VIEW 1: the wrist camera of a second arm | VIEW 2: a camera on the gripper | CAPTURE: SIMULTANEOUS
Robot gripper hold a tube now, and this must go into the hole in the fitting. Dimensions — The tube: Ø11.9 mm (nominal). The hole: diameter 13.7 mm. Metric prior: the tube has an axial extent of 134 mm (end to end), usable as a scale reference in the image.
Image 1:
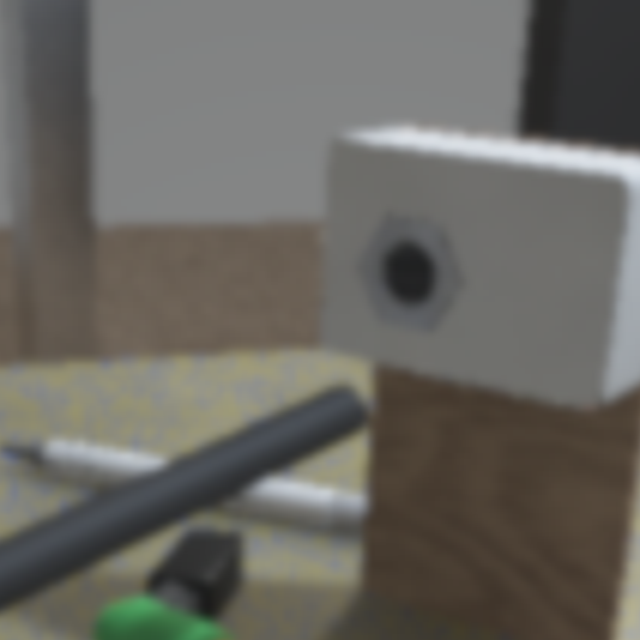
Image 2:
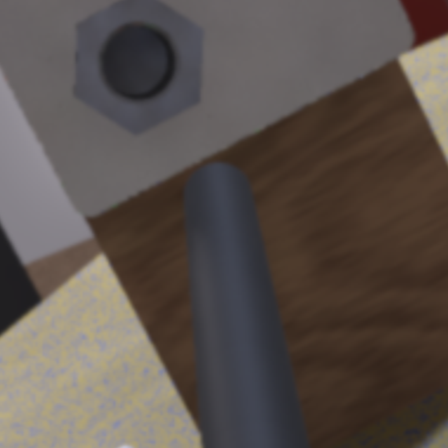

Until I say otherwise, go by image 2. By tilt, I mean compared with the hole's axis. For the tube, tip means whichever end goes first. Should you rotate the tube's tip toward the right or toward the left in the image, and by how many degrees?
Toward the left, 4°

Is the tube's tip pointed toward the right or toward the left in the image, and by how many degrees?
Toward the right, 4°

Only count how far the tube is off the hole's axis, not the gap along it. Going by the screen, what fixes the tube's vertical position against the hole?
Bring it higher

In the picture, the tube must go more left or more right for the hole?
More left

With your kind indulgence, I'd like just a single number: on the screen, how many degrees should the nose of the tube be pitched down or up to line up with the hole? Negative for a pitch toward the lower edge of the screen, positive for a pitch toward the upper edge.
-10°
